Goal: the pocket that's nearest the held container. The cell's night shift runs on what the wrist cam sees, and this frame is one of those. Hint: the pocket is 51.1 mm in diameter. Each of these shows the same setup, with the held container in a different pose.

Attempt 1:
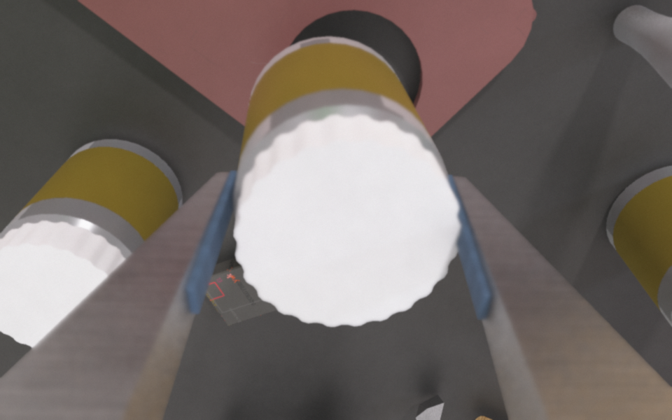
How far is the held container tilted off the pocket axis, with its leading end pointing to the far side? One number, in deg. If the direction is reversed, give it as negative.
1
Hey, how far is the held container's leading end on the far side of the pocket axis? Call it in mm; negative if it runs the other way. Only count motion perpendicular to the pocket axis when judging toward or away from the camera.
0.4
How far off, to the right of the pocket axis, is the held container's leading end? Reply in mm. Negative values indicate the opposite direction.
-8.3
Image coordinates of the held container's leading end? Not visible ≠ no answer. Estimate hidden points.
(327, 114)
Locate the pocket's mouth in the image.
(351, 83)
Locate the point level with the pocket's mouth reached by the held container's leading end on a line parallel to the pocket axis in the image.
(328, 85)

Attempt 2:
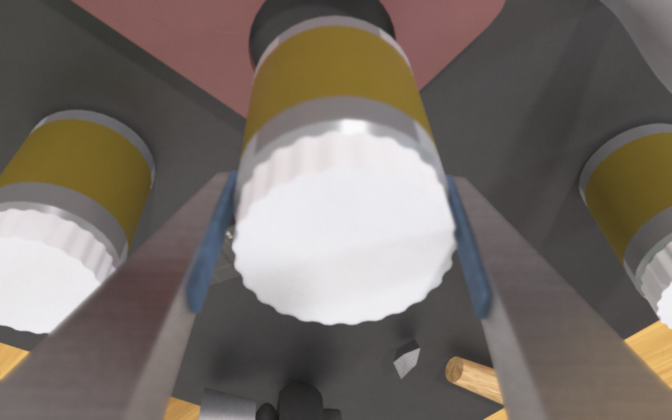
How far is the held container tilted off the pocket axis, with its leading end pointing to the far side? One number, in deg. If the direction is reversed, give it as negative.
0
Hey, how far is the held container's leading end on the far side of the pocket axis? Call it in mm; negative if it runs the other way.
1.4
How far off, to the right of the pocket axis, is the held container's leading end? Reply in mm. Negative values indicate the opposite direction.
2.7
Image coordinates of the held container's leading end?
(333, 92)
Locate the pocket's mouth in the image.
(322, 52)
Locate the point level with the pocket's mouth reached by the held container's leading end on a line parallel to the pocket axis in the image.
(330, 55)

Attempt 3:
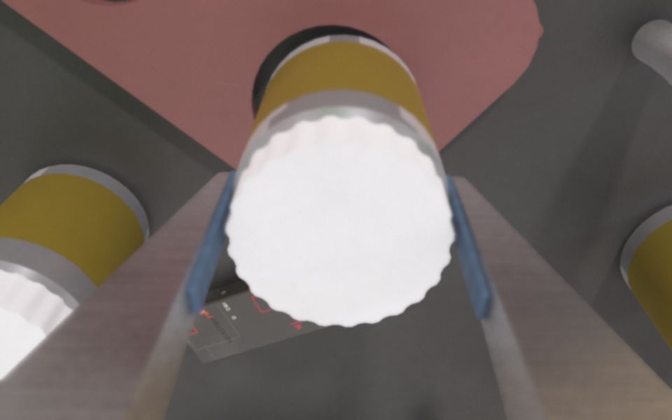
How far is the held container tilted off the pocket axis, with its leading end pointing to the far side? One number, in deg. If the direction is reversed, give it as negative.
0
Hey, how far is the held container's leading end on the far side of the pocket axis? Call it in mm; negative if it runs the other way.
1.4
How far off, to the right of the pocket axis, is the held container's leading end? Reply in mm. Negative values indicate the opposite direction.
3.3
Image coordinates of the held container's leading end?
(342, 112)
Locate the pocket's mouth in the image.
(332, 107)
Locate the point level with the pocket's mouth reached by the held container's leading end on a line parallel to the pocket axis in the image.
(342, 111)

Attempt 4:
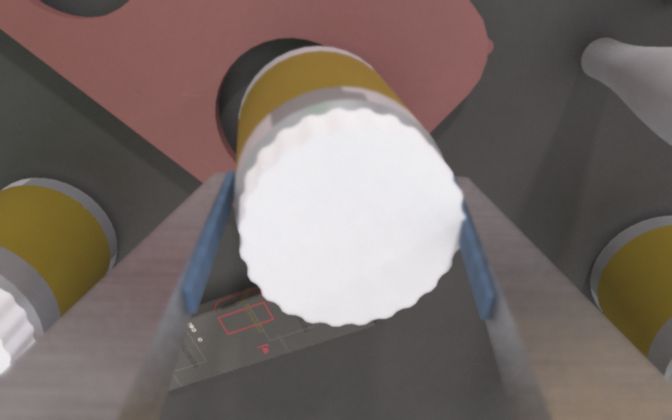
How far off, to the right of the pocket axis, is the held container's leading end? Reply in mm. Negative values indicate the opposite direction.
7.9
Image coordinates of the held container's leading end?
(316, 123)
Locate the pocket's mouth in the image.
(292, 118)
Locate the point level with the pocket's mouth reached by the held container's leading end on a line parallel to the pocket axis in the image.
(317, 120)

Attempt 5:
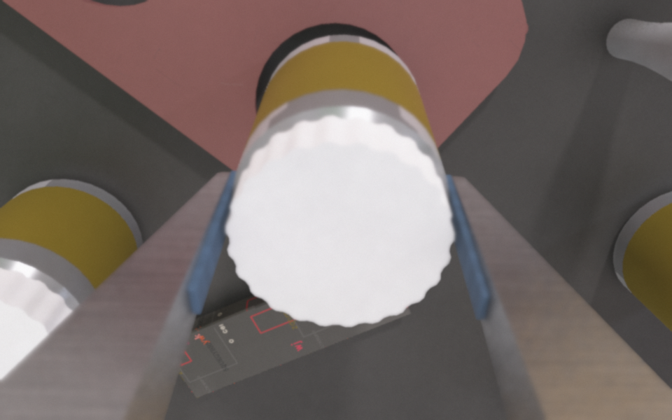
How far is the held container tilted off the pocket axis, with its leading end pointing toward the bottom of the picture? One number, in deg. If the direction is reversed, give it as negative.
-8
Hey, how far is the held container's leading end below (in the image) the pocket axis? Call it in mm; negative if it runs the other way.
1.0
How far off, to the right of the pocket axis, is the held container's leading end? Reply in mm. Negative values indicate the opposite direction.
2.2
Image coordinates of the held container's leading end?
(342, 112)
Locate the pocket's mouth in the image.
(334, 105)
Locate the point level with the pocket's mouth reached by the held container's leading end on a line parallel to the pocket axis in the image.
(340, 108)

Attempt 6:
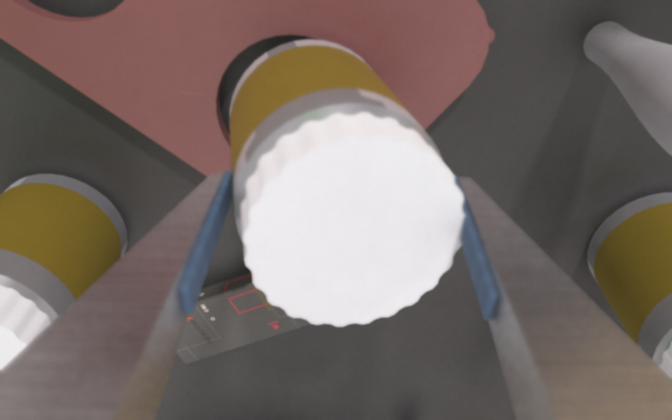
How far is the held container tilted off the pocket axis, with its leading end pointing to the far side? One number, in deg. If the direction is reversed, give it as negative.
4
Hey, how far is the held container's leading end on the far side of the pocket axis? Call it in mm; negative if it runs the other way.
-2.2
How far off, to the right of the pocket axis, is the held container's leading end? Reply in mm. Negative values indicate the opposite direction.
4.8
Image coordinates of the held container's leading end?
(308, 117)
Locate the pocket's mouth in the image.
(293, 113)
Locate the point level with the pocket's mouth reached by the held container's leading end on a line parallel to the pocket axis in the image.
(309, 110)
